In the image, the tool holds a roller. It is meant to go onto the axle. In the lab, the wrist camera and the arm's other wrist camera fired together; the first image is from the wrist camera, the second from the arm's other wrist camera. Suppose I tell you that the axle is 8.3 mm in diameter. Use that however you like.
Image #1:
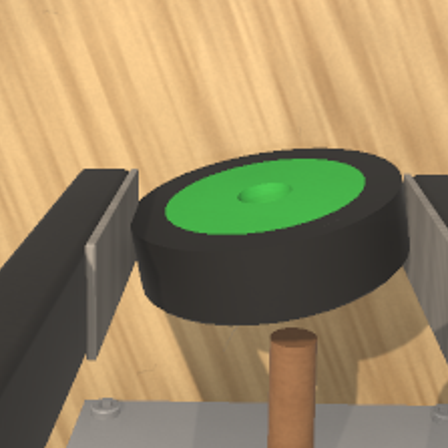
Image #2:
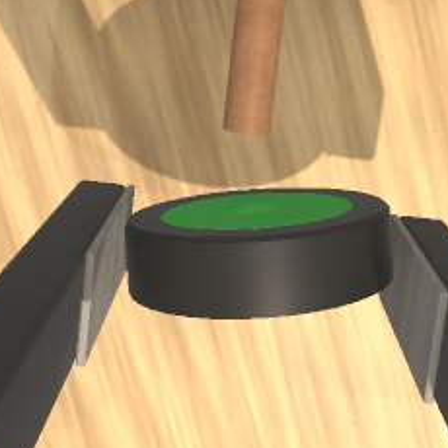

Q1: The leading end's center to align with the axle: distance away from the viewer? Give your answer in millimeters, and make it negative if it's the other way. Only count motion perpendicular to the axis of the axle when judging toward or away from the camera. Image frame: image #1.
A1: -0.4

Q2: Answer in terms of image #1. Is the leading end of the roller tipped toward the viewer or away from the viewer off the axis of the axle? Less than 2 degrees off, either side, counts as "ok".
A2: away

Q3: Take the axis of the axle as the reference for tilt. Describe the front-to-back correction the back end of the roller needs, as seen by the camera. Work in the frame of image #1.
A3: Leaning away from the camera

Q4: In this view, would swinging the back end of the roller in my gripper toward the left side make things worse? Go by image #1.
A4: Yes

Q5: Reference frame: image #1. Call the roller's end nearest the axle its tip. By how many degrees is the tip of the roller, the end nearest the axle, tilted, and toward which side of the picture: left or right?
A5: 10° to the right
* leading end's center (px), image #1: (276, 260)
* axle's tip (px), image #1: (293, 337)
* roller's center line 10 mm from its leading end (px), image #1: (267, 206)
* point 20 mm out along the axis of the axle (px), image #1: (296, 226)
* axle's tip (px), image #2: (246, 130)
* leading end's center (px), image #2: (256, 208)
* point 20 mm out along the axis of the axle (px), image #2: (233, 241)
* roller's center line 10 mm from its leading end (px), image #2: (260, 264)
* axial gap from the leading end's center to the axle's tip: 13.8 mm
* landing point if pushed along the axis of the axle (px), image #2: (265, 131)
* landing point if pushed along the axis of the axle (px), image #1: (274, 335)

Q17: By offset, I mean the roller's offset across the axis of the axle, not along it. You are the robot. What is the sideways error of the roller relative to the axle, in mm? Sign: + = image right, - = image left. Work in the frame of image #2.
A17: +3.4 mm

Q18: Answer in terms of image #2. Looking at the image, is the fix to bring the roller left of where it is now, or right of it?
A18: The fix is to bring it left.
